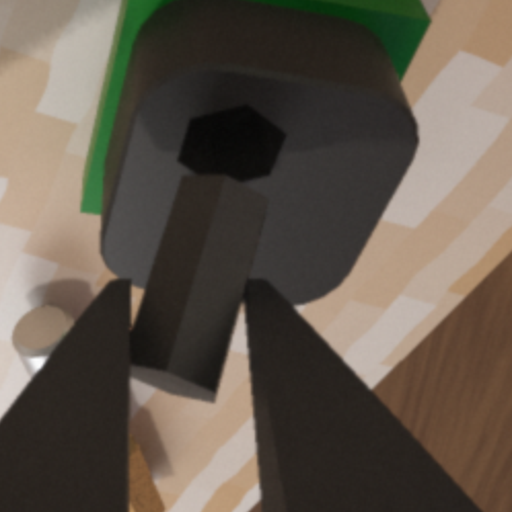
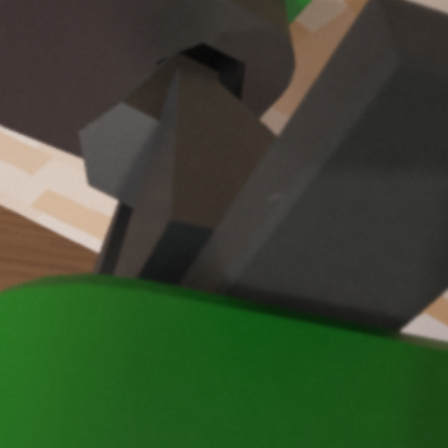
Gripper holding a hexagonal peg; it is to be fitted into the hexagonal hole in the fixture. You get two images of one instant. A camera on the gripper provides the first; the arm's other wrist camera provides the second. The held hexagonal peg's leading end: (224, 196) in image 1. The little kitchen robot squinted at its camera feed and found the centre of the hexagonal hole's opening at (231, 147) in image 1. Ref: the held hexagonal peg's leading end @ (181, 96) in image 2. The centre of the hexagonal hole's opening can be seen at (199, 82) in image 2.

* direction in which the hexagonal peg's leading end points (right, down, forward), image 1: [0.31, -0.84, 0.45]
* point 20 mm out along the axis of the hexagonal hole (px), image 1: (243, 242)
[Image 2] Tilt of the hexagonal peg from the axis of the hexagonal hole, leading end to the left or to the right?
right
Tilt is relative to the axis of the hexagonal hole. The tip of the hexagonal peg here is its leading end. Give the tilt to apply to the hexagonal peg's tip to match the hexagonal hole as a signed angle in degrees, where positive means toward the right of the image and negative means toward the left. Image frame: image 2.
-13°
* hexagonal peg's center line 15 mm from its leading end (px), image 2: (158, 124)
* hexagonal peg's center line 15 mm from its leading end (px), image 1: (197, 287)
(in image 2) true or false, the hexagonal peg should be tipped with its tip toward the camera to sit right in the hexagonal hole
true
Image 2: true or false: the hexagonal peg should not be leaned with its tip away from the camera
true
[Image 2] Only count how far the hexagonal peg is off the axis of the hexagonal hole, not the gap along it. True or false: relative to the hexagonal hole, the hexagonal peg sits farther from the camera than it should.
False
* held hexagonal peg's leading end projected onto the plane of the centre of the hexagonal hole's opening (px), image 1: (221, 167)
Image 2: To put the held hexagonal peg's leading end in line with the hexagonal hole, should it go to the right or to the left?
right
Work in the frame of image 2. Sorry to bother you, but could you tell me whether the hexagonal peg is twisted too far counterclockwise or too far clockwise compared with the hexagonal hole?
Counterclockwise
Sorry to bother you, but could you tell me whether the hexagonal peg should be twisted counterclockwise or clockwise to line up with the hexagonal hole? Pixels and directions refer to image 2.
Clockwise
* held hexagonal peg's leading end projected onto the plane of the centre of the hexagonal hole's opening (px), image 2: (181, 70)
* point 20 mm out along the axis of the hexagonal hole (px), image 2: (203, 165)
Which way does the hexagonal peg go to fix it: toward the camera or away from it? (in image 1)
Toward the camera, 3.8 mm.
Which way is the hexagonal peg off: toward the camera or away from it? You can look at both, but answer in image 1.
Away from the camera, 3.8 mm.
